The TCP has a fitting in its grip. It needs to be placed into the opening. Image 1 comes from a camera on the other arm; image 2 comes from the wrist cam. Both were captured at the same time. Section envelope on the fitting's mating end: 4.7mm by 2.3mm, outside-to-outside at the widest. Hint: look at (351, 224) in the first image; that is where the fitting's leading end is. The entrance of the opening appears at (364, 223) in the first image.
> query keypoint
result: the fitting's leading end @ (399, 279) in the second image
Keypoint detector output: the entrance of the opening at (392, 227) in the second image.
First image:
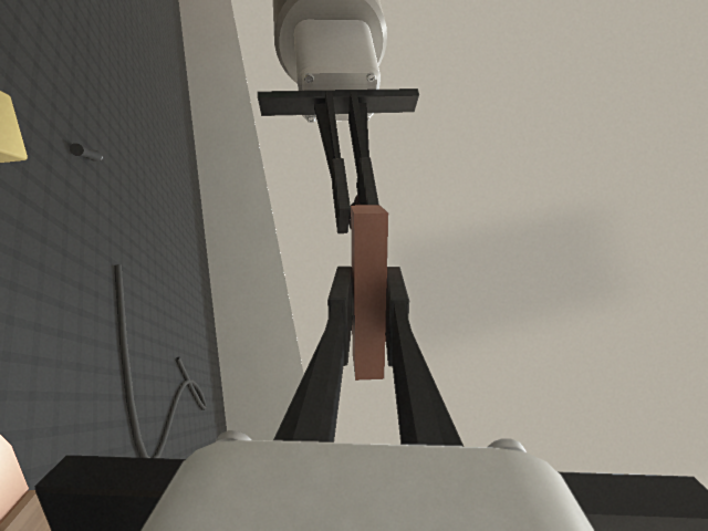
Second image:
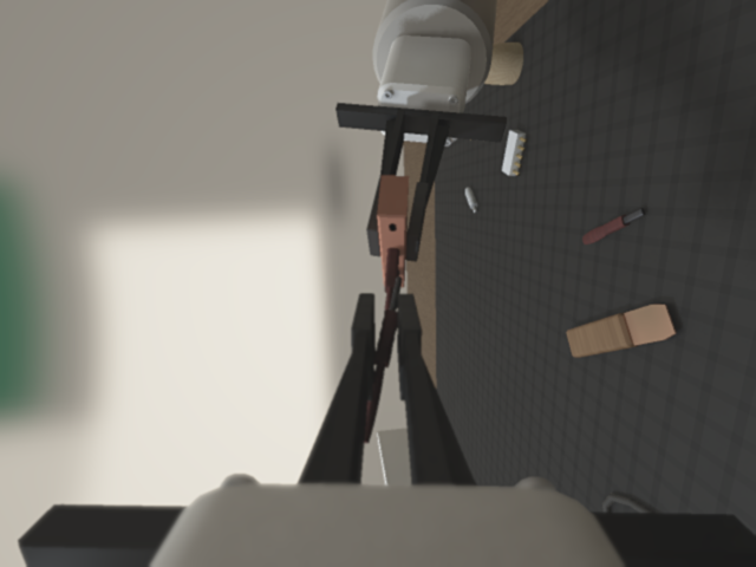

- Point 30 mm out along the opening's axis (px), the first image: (358, 211)
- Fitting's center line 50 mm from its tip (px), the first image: (357, 202)
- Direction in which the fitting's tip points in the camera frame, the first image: [-0.06, 0.37, -0.93]
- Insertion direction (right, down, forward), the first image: [0.06, 0.31, -0.95]
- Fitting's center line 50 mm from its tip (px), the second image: (368, 421)
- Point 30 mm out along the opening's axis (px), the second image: (387, 300)
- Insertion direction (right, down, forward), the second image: [0.08, -0.90, 0.43]
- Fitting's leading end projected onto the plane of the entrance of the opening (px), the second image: (402, 234)
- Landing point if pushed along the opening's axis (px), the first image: (354, 234)
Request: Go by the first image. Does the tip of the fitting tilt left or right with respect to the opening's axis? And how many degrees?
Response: Left, 7 degrees
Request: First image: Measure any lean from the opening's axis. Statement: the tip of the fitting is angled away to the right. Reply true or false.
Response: false
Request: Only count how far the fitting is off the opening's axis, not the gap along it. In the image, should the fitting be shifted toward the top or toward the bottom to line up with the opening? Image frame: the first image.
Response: Toward the top
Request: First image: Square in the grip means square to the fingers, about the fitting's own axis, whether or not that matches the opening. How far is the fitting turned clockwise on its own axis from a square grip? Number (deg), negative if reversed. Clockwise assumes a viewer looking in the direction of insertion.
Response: 1
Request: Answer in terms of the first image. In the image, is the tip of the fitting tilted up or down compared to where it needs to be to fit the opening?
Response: down
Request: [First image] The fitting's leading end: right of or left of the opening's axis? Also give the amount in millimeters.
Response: Left, 3.6 mm
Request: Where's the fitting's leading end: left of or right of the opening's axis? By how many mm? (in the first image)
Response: Left, 3.6 mm
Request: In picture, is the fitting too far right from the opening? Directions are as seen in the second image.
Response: Yes
